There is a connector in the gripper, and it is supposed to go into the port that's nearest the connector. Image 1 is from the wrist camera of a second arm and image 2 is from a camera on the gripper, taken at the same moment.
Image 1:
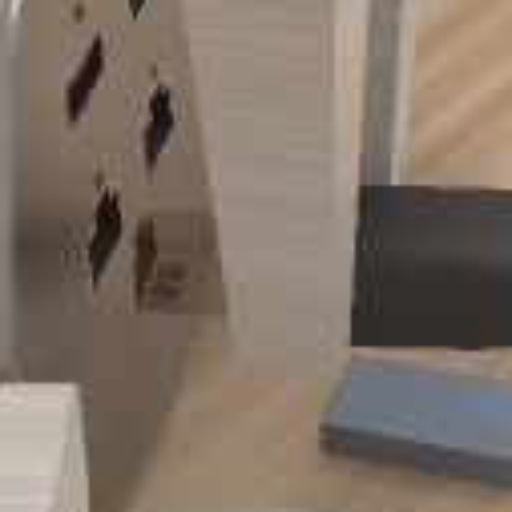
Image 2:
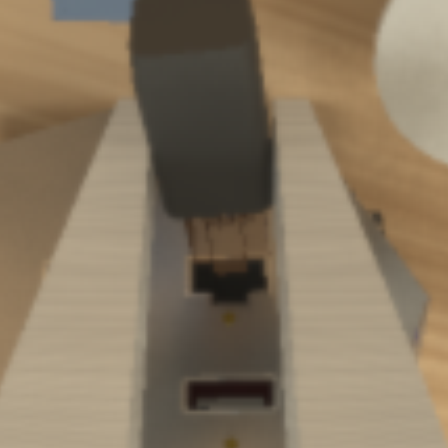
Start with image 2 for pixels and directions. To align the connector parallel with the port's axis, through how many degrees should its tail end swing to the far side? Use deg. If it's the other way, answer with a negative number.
3
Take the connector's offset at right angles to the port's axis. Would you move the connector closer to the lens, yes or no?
Yes
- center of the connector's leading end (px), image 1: [144, 261]
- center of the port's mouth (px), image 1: [105, 239]
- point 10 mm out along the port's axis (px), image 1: [187, 248]
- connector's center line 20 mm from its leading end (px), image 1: [312, 265]
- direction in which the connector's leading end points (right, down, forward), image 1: [-0.99, -0.03, 0.15]
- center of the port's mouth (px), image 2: [228, 275]
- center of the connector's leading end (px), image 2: [231, 244]
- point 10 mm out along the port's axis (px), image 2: [225, 233]
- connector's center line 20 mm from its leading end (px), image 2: [215, 157]
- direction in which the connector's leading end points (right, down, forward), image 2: [0.13, 0.71, 0.69]
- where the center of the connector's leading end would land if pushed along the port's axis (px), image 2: [232, 264]
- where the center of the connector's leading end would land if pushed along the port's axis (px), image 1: [105, 257]
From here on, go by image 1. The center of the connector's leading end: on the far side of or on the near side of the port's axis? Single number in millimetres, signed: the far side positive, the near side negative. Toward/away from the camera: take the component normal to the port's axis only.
0.9
